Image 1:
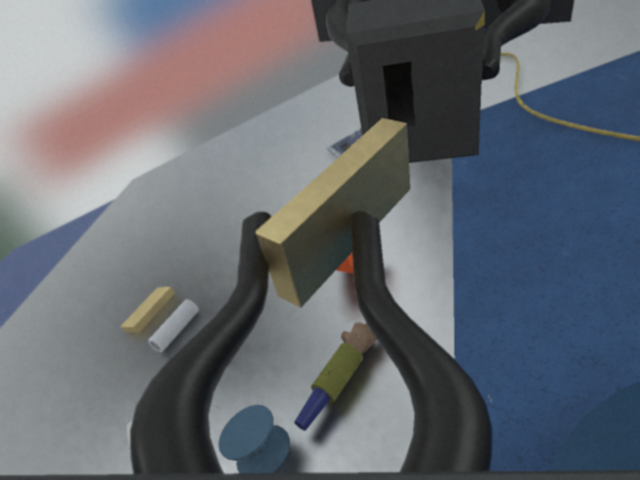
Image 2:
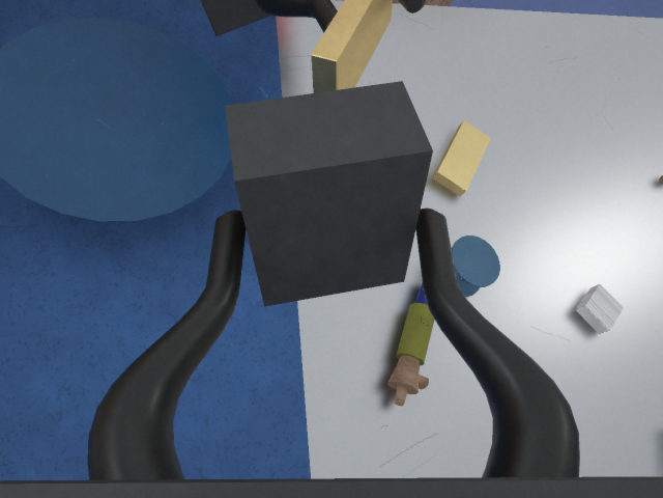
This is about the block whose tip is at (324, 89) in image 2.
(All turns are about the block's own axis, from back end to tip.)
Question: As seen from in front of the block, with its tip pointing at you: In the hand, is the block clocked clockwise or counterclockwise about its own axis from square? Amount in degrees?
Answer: Clockwise, 13°

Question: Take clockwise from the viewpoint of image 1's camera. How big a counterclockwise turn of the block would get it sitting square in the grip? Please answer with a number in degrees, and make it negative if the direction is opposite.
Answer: -13

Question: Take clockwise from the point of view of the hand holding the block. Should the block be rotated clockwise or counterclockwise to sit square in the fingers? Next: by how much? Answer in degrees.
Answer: Clockwise, 13°

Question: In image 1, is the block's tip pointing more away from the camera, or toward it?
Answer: Away
